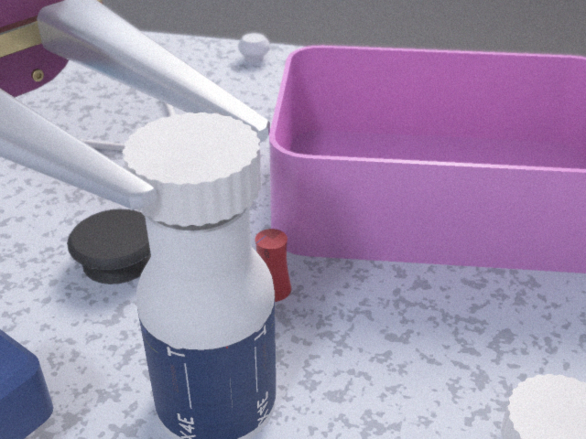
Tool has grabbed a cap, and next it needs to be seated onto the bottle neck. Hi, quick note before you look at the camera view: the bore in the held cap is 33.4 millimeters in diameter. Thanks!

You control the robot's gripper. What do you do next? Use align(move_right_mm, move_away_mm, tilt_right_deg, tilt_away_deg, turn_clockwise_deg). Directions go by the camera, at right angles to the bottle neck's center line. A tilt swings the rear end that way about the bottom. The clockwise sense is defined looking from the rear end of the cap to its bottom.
align(-0.2, -0.2, 0, 0, 0)

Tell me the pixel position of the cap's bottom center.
[195, 186]

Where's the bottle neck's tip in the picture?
[196, 199]

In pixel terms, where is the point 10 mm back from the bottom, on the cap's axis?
[193, 157]

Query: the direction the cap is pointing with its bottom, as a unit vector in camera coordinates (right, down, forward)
[0.00, 0.79, 0.61]

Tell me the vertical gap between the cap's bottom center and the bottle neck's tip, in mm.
4.7 mm

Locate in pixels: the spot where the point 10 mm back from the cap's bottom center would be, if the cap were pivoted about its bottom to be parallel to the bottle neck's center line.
[193, 157]

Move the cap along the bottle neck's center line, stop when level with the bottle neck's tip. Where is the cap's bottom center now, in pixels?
[197, 199]

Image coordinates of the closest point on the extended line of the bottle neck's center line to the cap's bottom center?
[195, 186]
